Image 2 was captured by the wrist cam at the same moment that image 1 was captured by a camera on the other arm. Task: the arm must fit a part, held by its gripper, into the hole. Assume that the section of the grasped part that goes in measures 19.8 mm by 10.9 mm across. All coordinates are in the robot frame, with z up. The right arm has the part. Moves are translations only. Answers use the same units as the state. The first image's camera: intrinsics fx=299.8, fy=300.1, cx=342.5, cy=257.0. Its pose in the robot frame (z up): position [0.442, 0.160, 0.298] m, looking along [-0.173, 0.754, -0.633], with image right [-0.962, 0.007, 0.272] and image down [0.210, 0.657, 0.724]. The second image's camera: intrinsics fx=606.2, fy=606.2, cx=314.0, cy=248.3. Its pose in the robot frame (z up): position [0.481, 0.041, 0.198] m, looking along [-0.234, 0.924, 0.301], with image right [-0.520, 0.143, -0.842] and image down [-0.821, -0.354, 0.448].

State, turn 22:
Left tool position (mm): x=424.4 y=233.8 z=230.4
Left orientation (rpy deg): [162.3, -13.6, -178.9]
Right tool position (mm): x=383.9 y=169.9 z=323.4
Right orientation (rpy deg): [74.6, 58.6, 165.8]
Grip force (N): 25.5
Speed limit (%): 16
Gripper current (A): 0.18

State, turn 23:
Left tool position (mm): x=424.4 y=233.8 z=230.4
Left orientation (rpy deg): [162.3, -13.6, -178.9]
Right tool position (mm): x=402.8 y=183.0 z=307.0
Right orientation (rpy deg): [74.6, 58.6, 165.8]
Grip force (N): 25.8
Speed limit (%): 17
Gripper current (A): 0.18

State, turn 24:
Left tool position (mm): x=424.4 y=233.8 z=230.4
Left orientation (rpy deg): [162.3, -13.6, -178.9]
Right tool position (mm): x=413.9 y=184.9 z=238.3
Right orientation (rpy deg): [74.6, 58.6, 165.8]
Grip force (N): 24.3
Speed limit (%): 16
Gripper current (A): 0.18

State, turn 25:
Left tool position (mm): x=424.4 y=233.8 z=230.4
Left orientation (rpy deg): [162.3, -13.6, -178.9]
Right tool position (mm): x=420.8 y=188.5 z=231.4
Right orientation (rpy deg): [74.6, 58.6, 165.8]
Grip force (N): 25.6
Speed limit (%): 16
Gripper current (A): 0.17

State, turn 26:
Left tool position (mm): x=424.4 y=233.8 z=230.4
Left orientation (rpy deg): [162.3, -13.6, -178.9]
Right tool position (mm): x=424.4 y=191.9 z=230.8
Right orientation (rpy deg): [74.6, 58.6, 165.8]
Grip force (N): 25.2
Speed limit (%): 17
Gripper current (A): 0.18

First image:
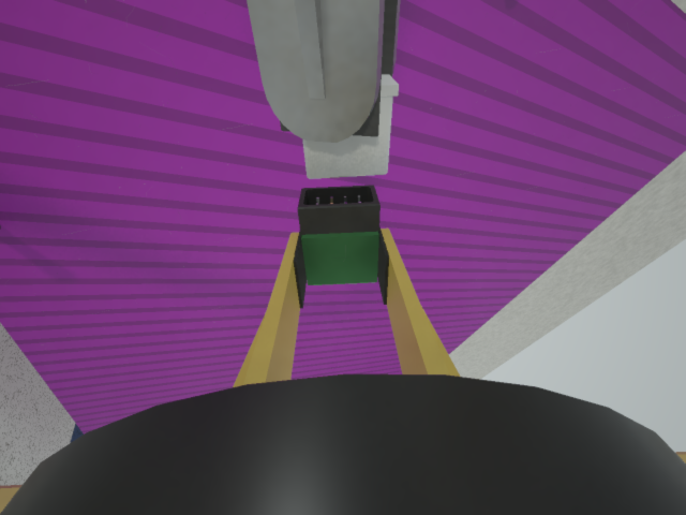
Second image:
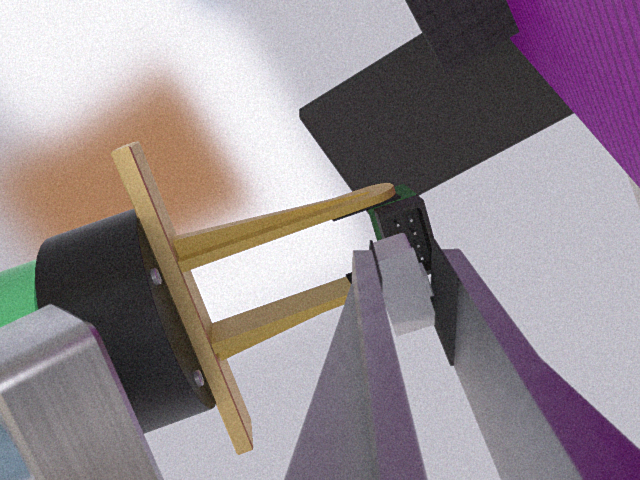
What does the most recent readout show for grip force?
25.2 N
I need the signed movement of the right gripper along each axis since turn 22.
x=40.5 y=22.0 z=-92.6
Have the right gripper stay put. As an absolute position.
x=424.4 y=191.9 z=230.8
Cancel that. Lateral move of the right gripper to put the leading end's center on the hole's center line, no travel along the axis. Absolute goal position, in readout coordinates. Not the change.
x=424.8 y=193.7 z=223.0
